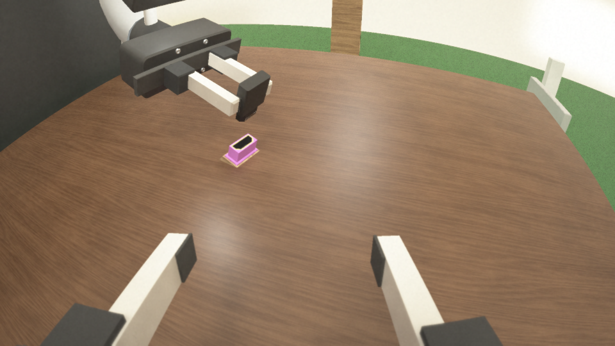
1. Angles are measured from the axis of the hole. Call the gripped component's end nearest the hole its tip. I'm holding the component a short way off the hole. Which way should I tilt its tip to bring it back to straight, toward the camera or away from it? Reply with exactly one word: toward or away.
toward

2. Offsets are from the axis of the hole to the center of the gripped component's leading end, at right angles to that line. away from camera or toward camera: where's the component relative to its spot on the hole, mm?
away from camera, 7.0 mm

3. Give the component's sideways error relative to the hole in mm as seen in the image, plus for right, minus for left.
-2.0 mm

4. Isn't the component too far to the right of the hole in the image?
No

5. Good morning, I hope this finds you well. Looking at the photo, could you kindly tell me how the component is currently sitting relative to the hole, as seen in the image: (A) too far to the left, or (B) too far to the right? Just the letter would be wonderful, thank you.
A
